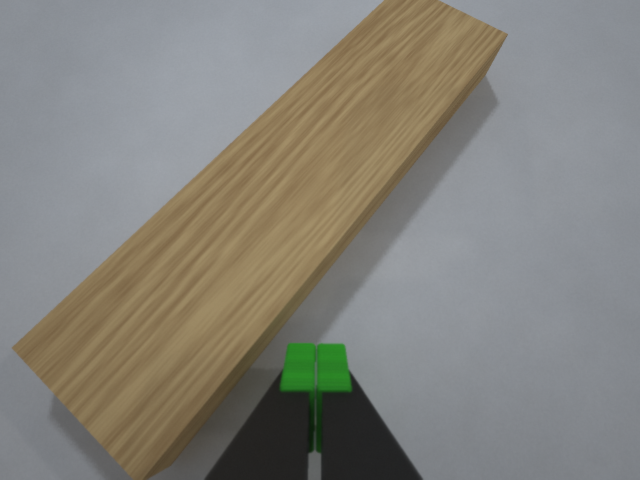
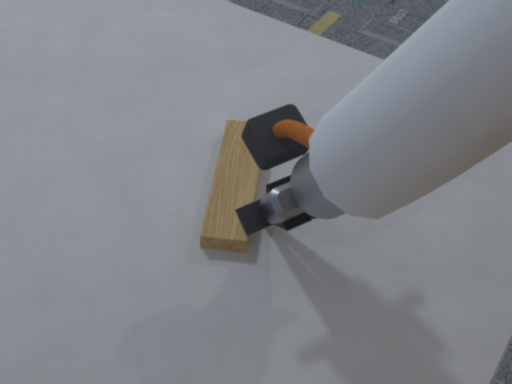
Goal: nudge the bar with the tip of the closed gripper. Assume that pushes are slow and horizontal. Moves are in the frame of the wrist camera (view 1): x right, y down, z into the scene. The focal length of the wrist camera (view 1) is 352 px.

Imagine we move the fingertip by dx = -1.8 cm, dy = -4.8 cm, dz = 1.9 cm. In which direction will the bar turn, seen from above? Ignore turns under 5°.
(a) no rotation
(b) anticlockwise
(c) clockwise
c
